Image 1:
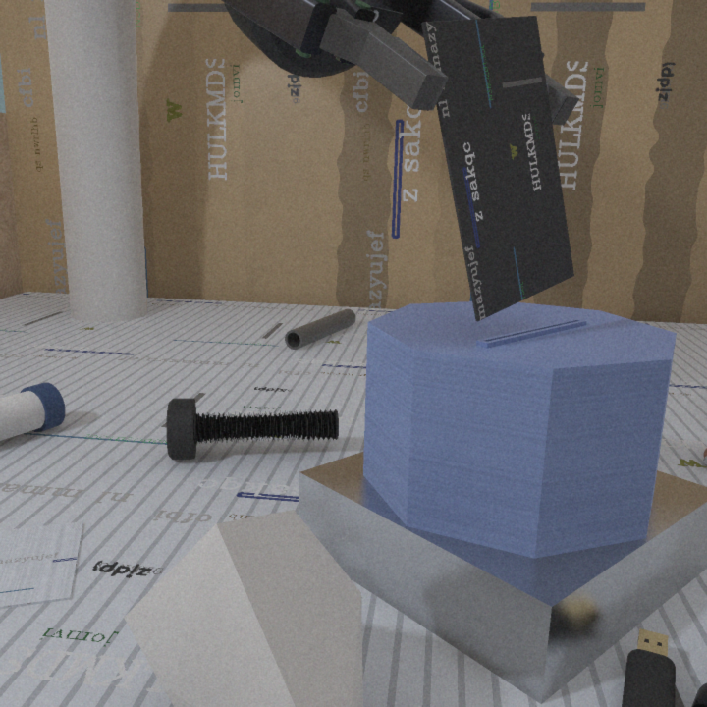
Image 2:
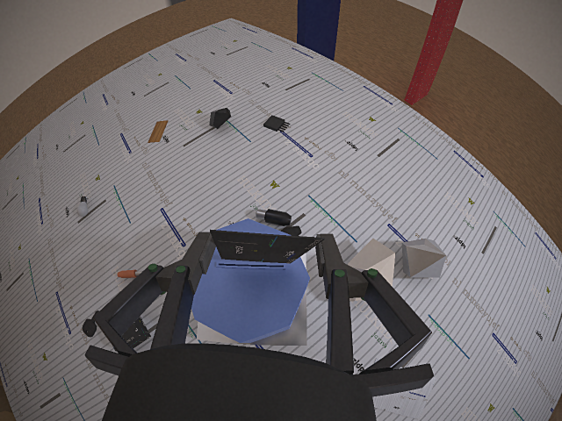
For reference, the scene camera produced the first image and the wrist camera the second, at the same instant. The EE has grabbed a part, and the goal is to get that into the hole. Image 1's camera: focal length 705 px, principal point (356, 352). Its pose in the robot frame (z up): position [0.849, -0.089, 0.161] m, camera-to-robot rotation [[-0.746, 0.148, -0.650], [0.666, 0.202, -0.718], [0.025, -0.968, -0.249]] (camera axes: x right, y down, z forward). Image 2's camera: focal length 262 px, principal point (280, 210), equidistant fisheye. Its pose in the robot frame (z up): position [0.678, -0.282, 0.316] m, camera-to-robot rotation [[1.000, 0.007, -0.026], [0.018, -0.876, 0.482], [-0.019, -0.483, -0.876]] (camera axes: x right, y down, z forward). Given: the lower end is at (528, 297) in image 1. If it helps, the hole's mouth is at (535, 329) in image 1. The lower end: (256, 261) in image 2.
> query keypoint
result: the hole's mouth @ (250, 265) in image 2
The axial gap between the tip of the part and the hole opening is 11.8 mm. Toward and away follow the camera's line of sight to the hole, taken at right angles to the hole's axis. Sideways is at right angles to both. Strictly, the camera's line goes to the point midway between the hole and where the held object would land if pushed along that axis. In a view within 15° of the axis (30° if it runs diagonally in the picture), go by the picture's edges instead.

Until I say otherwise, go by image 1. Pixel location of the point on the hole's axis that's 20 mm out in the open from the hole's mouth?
(541, 270)
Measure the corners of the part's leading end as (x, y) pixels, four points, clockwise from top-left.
(478, 320), (570, 277), (572, 277), (481, 320)
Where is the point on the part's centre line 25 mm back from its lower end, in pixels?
(516, 221)
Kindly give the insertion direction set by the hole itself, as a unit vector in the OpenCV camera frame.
[-0.02, 0.97, 0.25]
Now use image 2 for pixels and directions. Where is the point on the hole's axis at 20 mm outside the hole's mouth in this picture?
(246, 257)
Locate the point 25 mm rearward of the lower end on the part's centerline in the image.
(258, 256)
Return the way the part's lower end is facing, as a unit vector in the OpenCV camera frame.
[-0.16, 0.33, 0.93]
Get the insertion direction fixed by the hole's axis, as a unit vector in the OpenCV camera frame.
[0.02, 0.48, 0.88]
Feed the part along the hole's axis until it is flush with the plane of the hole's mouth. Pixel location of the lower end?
(257, 265)
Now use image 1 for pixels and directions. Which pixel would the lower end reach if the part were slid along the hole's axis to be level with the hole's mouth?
(525, 332)
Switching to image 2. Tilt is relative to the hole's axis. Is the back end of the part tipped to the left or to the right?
right
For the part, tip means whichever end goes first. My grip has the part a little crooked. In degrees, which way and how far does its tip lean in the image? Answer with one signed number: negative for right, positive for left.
6°
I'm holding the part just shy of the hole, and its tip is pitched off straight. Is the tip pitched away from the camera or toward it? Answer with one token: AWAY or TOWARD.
AWAY
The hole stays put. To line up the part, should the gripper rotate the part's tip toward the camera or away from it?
Rotate the tip 13° toward the camera.
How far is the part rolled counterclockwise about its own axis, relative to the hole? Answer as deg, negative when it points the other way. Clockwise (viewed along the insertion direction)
0
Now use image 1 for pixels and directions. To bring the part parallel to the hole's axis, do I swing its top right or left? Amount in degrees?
13 deg right
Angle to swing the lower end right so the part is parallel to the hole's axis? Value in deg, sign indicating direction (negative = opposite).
-13
